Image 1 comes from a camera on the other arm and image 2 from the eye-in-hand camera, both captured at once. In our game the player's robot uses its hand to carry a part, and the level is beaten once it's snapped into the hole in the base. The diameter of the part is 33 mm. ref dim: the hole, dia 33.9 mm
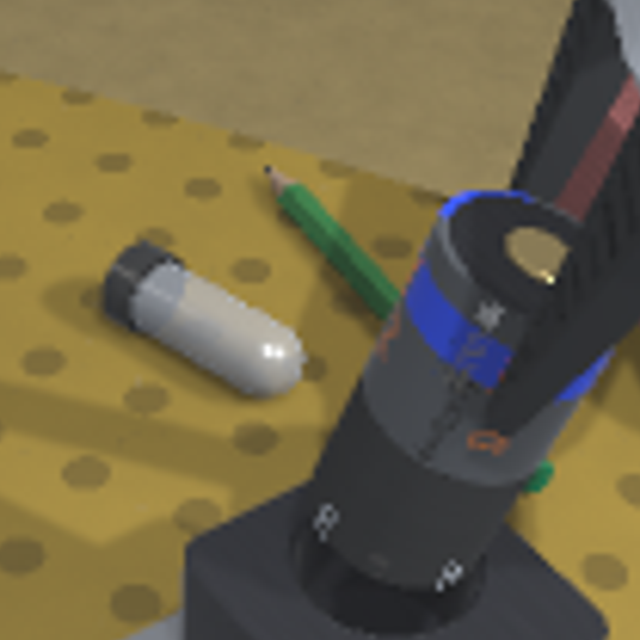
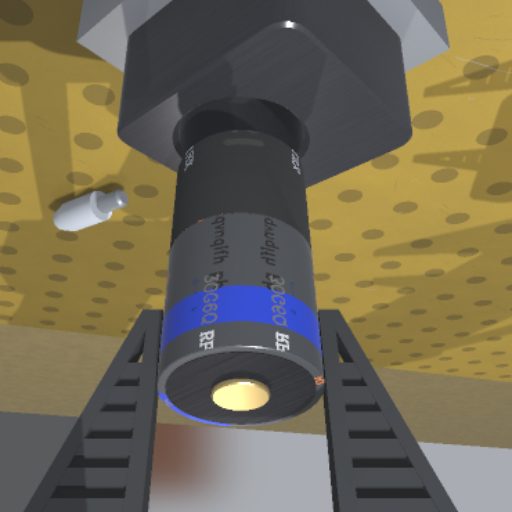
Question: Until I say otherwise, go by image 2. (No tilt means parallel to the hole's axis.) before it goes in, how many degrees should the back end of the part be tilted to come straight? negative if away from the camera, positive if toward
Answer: -15°
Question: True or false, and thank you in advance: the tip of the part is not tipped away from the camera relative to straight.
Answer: False
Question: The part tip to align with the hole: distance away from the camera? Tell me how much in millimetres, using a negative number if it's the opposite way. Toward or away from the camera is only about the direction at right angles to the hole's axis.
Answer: +0.1
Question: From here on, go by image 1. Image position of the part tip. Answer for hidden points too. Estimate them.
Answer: [395, 515]
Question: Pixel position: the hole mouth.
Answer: [387, 559]
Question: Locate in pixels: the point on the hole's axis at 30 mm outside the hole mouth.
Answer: [407, 440]
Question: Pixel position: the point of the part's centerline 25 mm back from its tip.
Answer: [450, 419]
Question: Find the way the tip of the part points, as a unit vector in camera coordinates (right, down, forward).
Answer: [-0.23, 0.57, 0.79]
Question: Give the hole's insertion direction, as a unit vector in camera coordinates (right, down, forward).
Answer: [0.02, 0.62, 0.78]
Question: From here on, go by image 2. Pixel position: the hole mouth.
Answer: [241, 142]
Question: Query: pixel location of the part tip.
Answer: [240, 179]
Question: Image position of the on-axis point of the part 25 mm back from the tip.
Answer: [240, 252]
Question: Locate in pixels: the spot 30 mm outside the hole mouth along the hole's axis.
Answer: [239, 242]
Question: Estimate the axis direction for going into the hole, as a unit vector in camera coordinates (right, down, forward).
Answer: [0.01, -0.91, 0.42]
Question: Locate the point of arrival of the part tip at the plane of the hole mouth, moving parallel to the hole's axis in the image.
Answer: [241, 142]
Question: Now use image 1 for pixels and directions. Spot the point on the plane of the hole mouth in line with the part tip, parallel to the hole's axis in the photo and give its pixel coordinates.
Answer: [387, 559]
